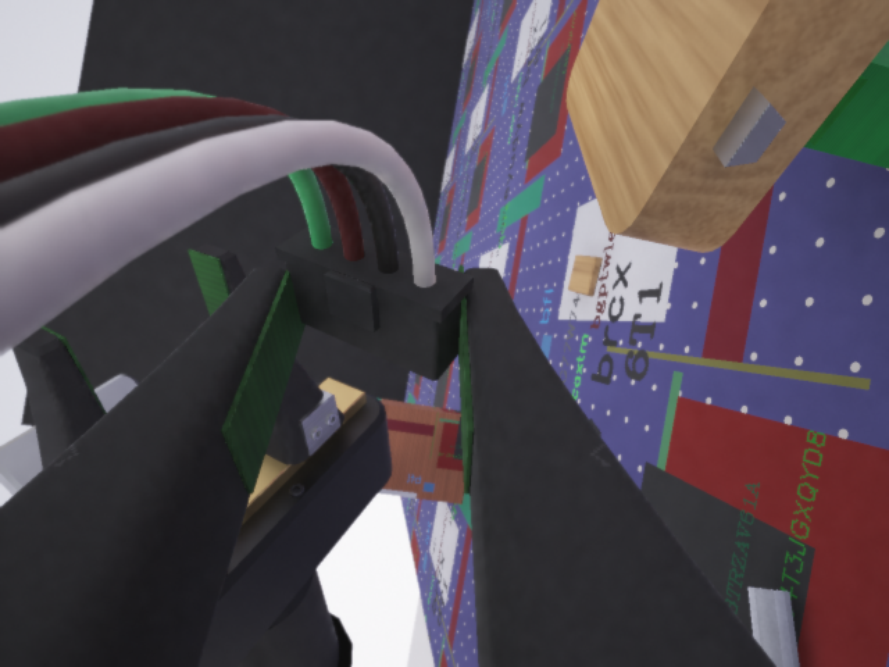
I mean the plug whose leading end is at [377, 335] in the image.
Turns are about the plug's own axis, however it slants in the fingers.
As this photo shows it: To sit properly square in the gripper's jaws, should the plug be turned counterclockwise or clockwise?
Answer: counterclockwise

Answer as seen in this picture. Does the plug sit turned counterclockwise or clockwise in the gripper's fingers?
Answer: clockwise
